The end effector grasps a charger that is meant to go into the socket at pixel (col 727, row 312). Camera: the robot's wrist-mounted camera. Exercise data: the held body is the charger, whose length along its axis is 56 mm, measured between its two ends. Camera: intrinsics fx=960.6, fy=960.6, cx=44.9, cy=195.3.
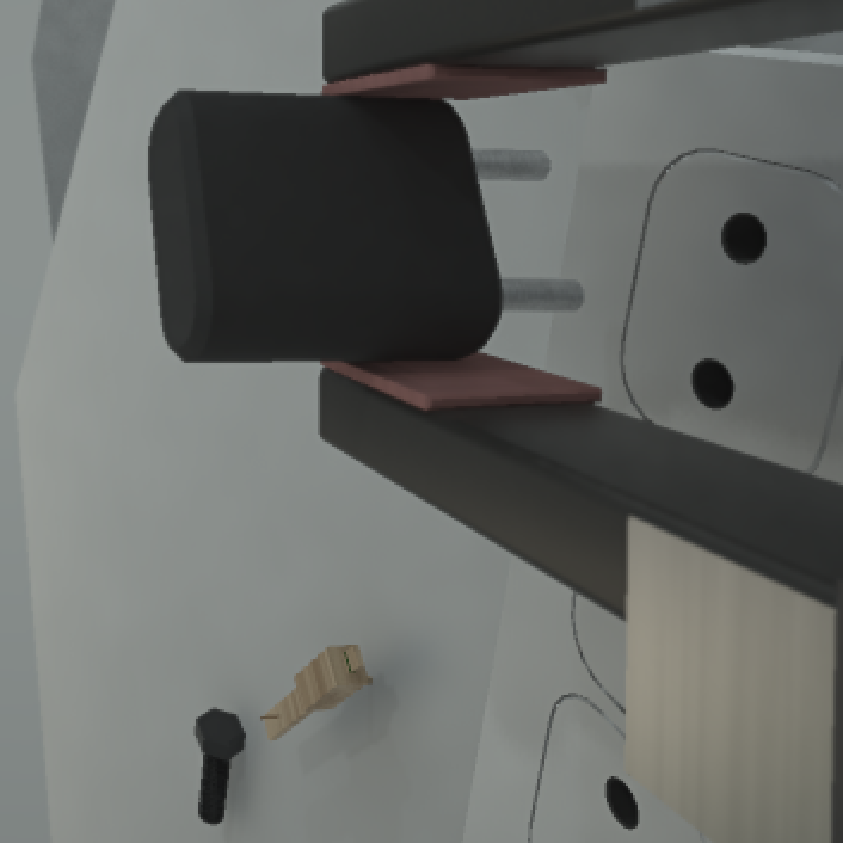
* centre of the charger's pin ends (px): (558, 228)
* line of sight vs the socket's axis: 45°

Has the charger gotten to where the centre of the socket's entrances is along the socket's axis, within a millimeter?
no
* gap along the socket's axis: 10.7 mm
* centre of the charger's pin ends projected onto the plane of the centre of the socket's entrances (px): (627, 229)
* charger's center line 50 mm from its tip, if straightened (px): (213, 228)

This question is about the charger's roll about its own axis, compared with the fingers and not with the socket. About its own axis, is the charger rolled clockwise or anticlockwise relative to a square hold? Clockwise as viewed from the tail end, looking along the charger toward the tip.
anticlockwise

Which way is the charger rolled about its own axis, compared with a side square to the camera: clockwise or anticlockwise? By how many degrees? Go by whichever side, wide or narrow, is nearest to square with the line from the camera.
anticlockwise, 21°

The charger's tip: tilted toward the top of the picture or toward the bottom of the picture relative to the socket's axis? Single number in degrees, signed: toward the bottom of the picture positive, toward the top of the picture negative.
1

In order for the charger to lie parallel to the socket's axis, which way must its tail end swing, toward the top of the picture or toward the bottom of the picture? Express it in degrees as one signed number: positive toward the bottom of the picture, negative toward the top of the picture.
1

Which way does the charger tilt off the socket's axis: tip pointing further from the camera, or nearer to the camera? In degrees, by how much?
nearer, 1°

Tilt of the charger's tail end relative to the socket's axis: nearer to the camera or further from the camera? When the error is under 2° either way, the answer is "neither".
neither

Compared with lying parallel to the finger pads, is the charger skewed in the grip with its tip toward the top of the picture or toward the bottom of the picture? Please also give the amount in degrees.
down, 1°

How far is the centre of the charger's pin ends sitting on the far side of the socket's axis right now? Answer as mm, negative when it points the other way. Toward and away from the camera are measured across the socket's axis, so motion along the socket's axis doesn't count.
15.5

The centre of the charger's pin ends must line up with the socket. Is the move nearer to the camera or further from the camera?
nearer

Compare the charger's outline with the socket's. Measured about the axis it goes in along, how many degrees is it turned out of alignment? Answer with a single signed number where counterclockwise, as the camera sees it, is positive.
+35 degrees

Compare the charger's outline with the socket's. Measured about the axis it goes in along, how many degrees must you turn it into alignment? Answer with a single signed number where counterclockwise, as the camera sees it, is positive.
-35 degrees
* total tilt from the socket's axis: 1°
